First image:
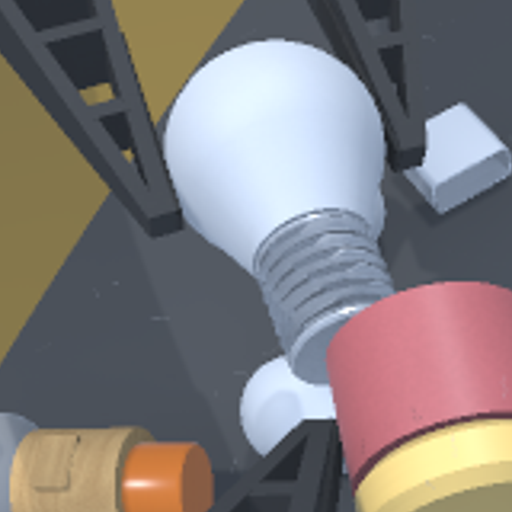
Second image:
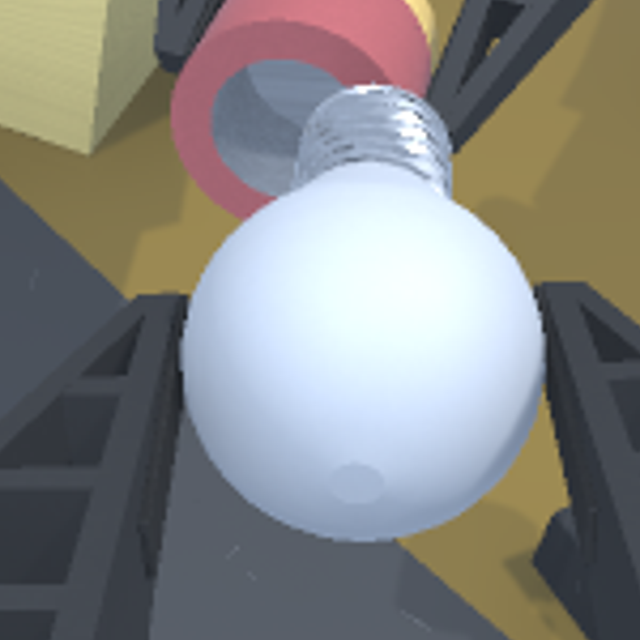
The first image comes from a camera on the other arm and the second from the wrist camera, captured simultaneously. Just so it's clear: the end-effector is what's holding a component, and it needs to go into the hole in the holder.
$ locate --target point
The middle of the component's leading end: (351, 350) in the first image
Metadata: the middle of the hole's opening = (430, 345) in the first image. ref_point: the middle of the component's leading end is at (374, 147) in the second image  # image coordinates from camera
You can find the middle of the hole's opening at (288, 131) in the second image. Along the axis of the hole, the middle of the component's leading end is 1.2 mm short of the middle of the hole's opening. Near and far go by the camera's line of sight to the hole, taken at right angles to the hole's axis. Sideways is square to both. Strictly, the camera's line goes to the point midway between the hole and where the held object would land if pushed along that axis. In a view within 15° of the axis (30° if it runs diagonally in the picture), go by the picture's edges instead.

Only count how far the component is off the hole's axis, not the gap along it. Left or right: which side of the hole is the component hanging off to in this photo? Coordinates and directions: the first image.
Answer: left

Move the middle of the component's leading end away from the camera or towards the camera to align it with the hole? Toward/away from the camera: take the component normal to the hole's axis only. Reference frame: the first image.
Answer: Away
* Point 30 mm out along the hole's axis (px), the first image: (385, 171)
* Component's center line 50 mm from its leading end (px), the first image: (252, 93)
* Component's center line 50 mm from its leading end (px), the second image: (357, 459)
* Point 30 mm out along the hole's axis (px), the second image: (220, 282)
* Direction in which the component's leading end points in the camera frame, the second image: [0.00, -0.55, 0.83]
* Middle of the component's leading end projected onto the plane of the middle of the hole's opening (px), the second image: (376, 142)
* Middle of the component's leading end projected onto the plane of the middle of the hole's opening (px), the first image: (353, 358)
